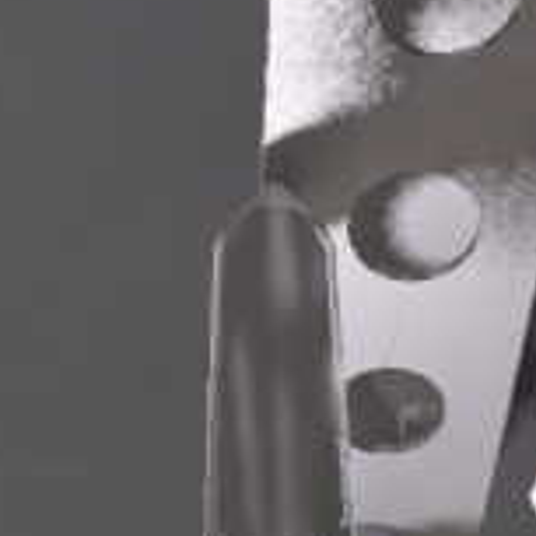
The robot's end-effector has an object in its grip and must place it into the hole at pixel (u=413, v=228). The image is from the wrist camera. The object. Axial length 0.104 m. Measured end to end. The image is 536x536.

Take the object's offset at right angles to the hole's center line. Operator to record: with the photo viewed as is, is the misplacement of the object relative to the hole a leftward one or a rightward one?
Leftward
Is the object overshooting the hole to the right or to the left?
left
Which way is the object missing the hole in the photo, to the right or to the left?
It's missing it to the left.
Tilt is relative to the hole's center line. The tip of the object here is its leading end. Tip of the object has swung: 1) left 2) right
1
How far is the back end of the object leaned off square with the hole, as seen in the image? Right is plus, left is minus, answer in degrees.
2°
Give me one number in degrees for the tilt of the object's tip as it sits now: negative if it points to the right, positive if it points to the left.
+2°
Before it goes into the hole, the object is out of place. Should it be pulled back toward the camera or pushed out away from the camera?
Pushed out
